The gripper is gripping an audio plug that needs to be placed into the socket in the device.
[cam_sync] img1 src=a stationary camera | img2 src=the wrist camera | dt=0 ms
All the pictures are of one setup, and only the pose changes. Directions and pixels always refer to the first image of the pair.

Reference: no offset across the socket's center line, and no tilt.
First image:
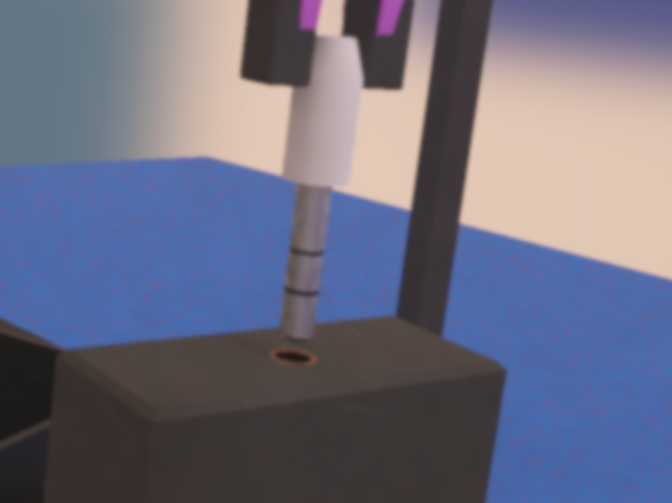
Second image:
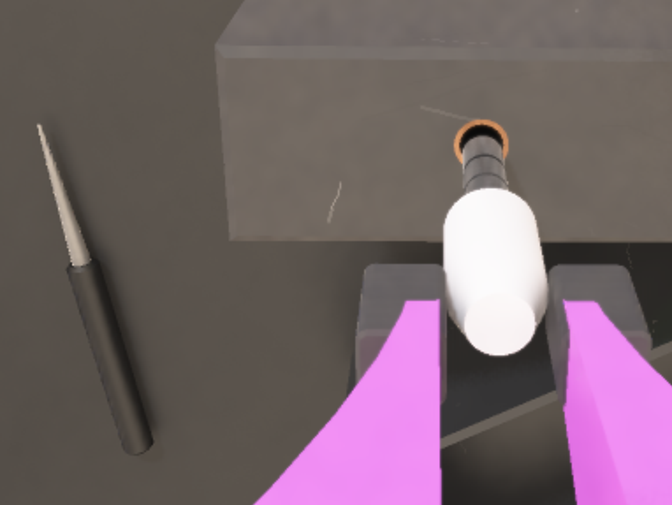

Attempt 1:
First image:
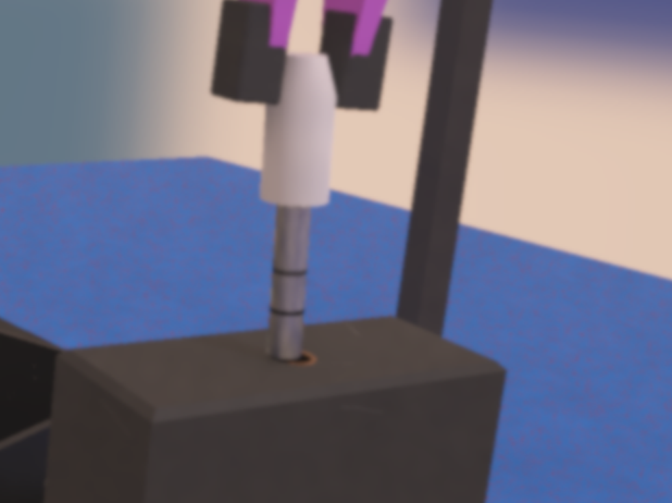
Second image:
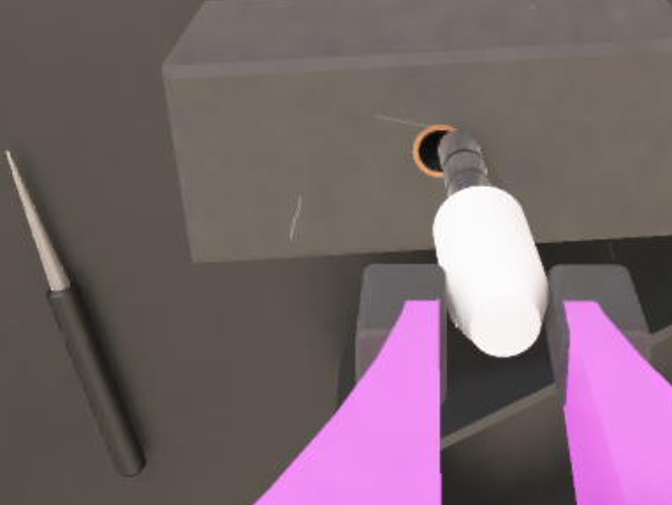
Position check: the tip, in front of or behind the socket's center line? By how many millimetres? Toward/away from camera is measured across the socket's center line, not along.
2 mm in front
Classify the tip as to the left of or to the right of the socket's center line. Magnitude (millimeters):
2 mm left
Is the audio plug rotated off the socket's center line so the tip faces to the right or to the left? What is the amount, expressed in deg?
3° right
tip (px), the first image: [283, 358]
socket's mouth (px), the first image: [293, 356]
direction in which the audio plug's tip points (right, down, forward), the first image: [-0.04, 0.98, 0.21]

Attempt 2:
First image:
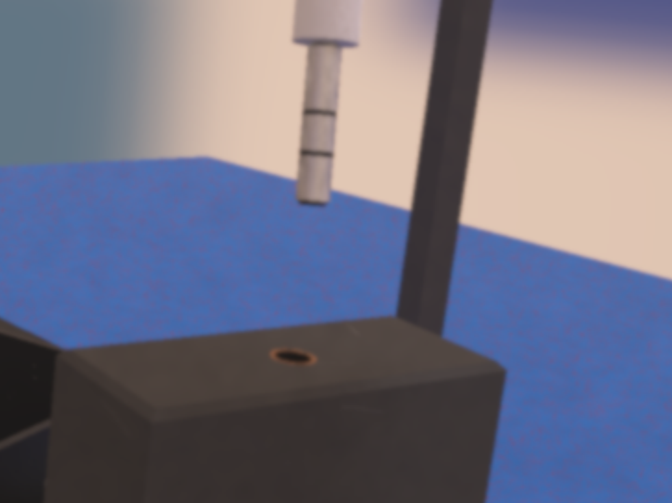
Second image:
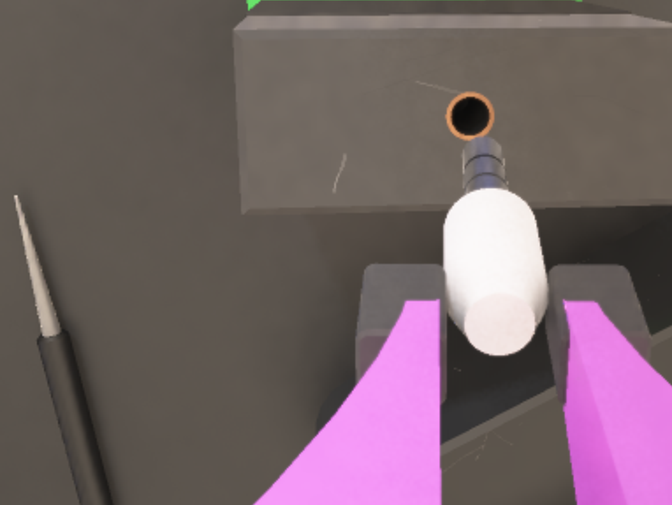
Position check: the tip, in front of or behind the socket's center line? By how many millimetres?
2 mm behind
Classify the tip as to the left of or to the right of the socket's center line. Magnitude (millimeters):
0 mm
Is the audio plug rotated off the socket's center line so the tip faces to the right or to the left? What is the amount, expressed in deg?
3° right
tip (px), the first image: [312, 205]
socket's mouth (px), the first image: [293, 356]
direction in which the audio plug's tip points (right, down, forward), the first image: [-0.08, 1.00, -0.01]
